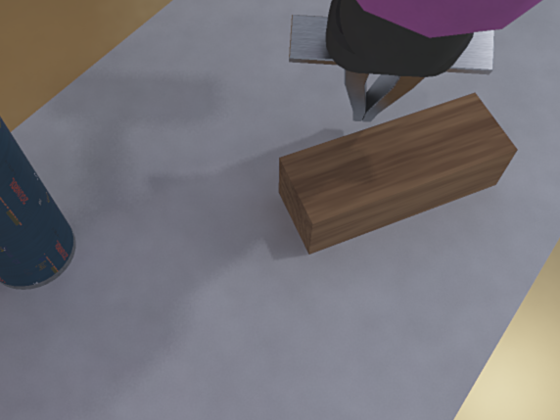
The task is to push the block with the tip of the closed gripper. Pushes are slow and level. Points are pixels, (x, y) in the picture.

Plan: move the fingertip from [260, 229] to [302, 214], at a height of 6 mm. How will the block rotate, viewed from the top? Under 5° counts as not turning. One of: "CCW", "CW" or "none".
none
